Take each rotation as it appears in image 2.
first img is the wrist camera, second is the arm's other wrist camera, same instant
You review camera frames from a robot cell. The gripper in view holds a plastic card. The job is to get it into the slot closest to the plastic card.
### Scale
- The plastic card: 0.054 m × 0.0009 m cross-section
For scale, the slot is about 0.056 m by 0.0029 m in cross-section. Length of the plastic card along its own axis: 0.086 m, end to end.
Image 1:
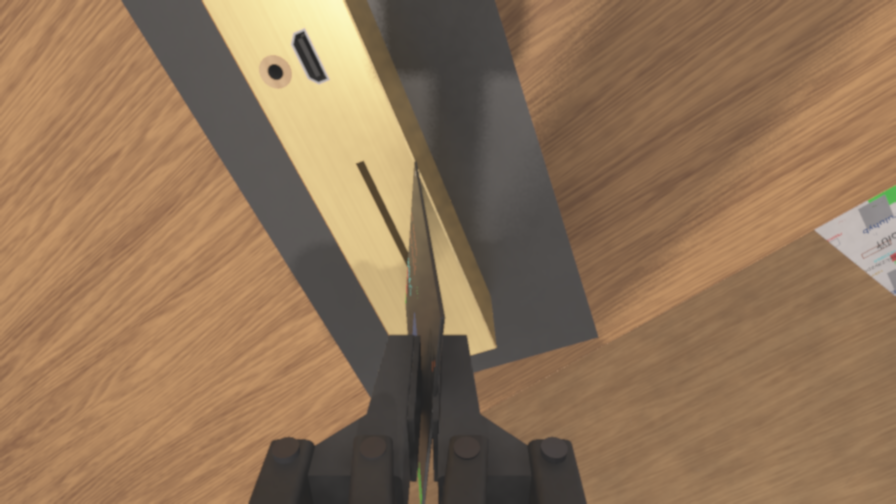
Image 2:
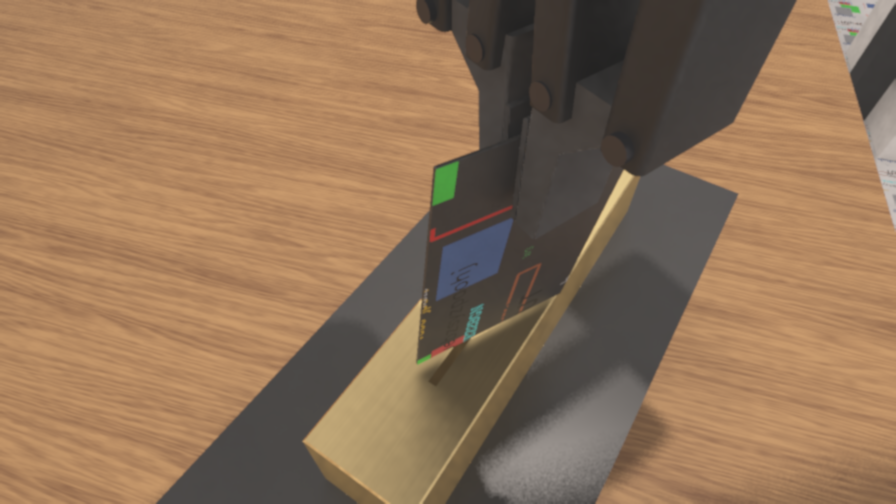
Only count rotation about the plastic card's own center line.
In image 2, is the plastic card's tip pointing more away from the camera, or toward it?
Away
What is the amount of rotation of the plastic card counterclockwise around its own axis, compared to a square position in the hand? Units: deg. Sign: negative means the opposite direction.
-5
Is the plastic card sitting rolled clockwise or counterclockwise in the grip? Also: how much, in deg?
5° clockwise
